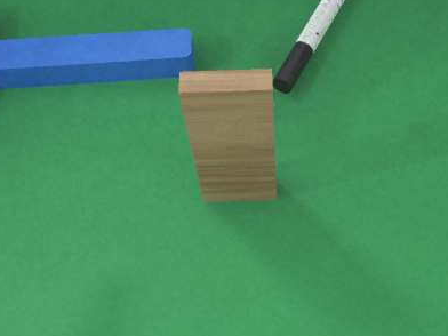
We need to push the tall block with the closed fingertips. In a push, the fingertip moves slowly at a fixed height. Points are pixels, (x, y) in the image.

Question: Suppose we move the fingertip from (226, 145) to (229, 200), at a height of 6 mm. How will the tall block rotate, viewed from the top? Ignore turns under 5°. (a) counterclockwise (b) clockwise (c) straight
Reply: a
